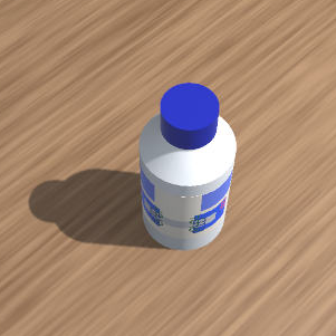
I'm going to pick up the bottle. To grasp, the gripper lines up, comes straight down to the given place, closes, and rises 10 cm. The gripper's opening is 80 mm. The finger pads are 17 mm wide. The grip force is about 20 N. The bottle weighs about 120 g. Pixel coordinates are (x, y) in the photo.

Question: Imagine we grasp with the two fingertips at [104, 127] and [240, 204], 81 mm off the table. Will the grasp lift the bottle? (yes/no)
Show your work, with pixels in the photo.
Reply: Way in: clear.
The fingers overlap it by 23 mm from their tips.
They meet a corner or a slope.
That's too steep for friction to hold.
Answer: no
